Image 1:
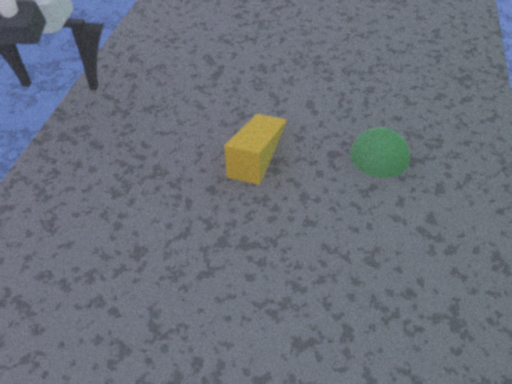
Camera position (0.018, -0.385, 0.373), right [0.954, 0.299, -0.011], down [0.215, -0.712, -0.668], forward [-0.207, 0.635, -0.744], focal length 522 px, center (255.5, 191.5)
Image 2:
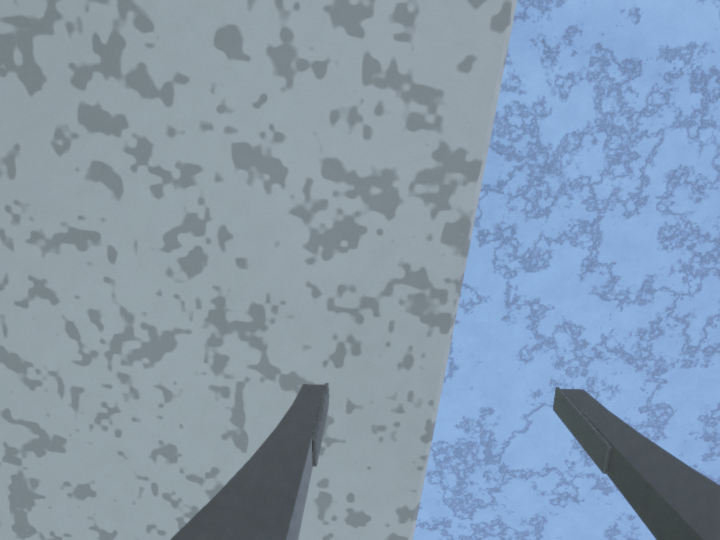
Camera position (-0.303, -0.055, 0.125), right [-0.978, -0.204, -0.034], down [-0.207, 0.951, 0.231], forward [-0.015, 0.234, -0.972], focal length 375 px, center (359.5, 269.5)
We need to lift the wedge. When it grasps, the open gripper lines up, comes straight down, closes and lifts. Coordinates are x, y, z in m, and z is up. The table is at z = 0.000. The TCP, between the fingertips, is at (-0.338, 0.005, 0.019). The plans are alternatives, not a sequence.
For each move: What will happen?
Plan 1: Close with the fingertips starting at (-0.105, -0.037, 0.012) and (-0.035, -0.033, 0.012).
A finger hits the wedge on the way in.
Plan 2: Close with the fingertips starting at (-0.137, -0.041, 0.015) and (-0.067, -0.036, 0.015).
It's held firmly, and lifts cleanly.
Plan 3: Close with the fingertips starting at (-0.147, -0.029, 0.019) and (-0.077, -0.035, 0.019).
It's held firmly, and lifts cleanly.
